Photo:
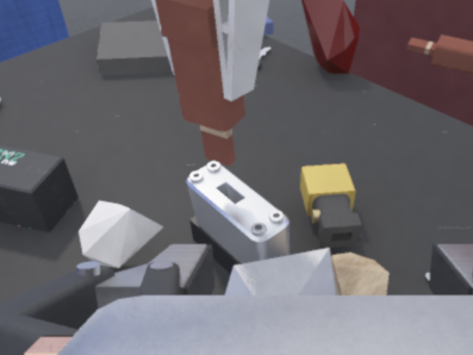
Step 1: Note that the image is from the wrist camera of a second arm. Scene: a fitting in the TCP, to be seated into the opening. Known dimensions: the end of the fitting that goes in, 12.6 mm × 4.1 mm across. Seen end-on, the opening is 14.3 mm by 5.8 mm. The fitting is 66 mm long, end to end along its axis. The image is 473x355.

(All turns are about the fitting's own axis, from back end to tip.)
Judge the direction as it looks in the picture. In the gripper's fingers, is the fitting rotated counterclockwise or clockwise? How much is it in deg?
Counterclockwise, 10.6°
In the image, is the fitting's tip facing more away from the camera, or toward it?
Away
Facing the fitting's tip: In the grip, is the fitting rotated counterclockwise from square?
No
